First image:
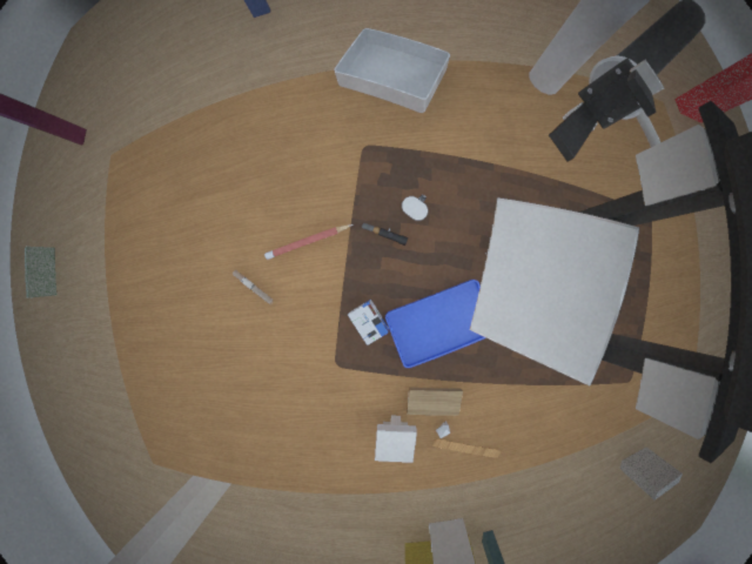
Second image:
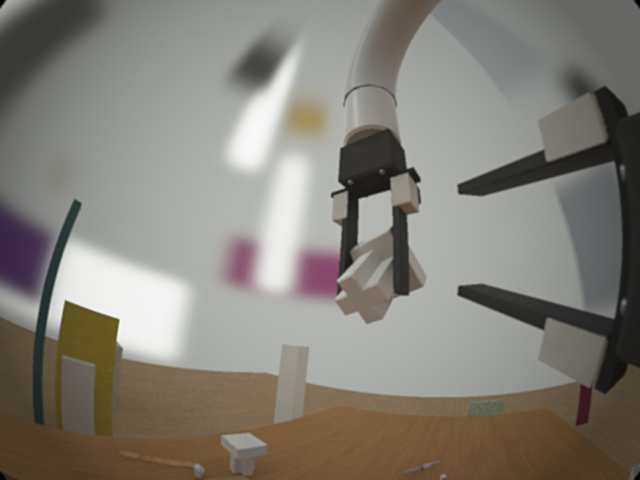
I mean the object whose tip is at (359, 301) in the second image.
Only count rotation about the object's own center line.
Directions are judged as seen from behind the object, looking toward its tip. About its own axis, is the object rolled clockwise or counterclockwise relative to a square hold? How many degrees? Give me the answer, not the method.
Clockwise, 17°

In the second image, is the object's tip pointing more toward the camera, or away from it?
Toward

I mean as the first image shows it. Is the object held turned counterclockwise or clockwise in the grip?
Clockwise

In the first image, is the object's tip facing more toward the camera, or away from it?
Away

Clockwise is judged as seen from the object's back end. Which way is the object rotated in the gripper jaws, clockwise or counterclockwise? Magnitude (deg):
Clockwise, 17°

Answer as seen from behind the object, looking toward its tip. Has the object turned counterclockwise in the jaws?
No
